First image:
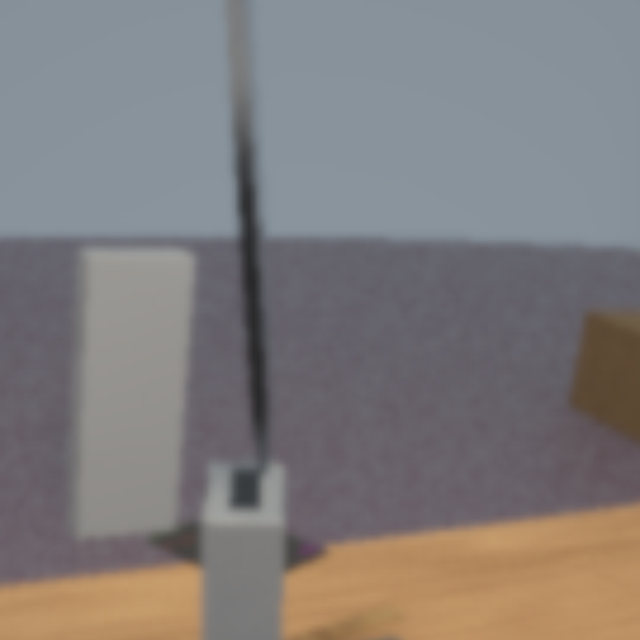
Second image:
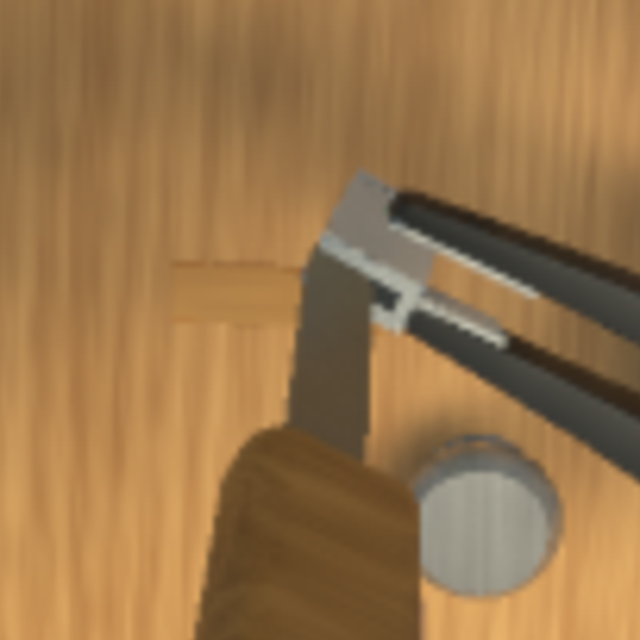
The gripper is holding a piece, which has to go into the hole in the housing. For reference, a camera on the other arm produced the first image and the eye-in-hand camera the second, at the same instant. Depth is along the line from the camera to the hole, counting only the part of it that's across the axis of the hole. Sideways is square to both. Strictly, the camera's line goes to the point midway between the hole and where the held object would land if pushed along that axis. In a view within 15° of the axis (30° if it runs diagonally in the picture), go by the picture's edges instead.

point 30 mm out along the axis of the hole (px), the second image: (337, 345)
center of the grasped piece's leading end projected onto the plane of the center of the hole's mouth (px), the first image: (265, 475)
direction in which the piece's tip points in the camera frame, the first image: [0.04, 0.87, 0.50]

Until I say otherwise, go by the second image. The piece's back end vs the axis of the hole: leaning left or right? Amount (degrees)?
right, 8°

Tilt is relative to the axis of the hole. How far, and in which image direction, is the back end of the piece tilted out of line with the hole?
8° to the right

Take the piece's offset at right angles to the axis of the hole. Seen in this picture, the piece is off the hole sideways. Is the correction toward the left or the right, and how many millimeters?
Toward the right, 4 mm
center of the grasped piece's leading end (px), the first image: (266, 454)
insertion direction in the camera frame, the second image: [0.09, -0.45, 0.89]
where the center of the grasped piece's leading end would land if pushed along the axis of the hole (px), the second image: (343, 258)

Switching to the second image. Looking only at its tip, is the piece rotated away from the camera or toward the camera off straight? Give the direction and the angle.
Toward the camera, 5°

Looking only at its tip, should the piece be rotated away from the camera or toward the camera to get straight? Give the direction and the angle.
Away from the camera, 5°
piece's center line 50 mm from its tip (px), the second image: (327, 419)
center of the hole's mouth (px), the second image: (361, 284)
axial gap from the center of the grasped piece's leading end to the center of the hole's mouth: 3 mm
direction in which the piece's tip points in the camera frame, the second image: [0.00, -0.56, 0.83]
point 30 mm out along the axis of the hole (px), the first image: (250, 231)
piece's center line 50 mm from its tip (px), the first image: (241, 28)
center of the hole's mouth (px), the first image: (245, 489)
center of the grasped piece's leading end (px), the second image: (340, 263)

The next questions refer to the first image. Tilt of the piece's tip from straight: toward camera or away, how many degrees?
Away, 8°

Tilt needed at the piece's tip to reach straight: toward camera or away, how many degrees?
Toward, 8°

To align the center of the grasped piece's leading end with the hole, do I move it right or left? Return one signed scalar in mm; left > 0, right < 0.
2

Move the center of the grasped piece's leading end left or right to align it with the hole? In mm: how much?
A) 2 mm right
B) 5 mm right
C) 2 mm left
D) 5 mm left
C
